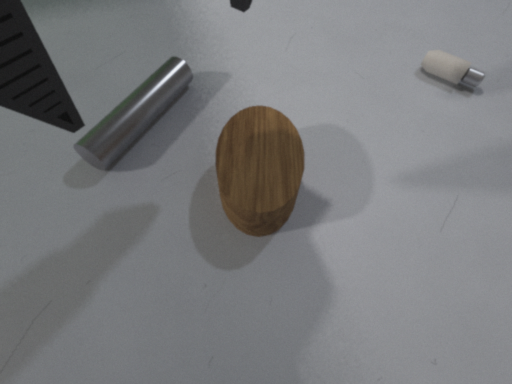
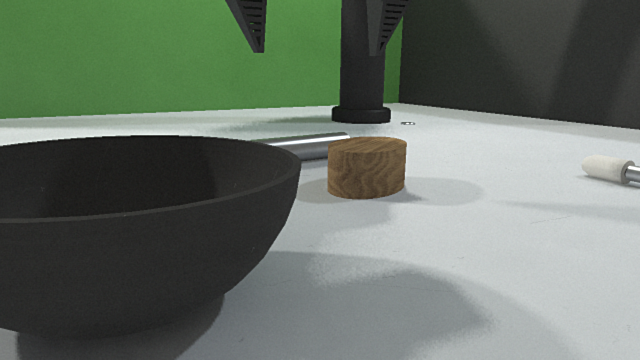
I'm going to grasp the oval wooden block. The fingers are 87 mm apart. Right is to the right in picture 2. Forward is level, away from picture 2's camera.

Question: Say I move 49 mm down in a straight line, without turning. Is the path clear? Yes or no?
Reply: Yes
